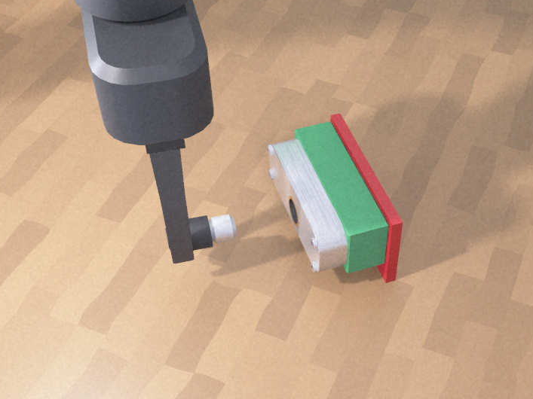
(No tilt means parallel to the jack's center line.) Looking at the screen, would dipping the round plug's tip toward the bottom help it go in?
No
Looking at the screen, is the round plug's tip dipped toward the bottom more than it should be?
Yes
